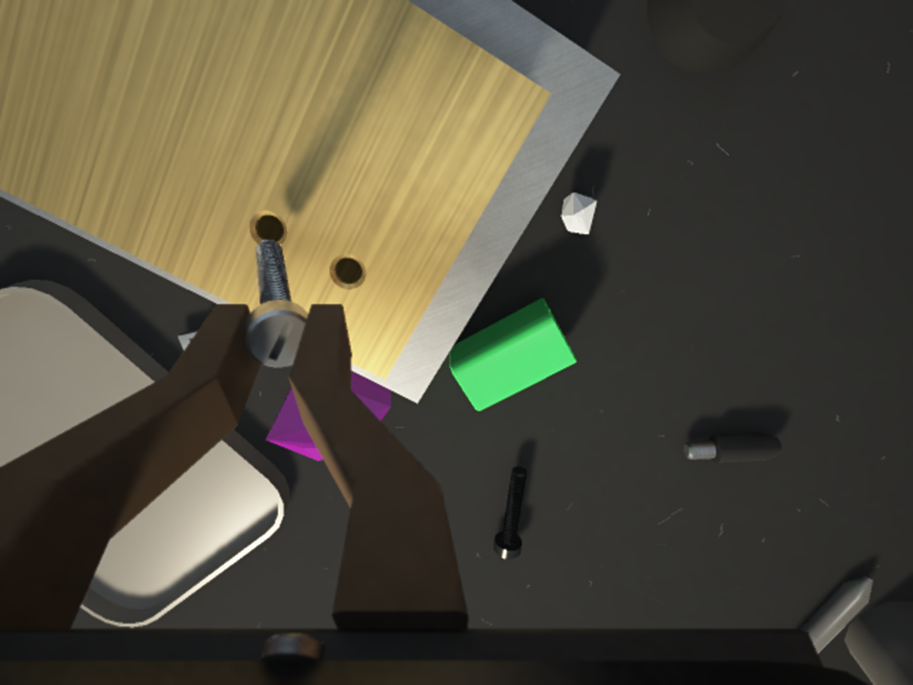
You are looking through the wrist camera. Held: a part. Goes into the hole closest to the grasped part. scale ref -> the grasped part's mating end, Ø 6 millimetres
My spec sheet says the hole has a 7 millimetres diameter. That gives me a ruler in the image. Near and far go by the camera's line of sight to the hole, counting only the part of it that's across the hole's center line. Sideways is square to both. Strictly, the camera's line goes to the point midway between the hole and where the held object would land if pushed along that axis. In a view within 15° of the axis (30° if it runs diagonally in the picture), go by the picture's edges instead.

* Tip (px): (269,250)
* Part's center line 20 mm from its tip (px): (273,286)
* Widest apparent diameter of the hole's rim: 30 px
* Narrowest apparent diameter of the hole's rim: 27 px
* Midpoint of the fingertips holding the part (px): (286,330)
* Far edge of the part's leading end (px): (259,257)
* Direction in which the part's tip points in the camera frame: [-0.33, -0.49, 0.81]
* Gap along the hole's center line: 7 mm
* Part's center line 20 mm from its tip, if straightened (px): (236,272)
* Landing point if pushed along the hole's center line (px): (279,244)
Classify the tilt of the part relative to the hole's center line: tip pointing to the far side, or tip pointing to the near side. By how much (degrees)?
13° to the far side
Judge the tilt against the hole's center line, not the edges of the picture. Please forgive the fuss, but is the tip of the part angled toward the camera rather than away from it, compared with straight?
No
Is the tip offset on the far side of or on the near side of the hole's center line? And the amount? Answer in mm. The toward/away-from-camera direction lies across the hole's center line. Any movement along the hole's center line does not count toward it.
0 mm
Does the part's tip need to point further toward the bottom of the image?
Yes
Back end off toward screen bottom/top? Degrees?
Toward screen bottom, 18°
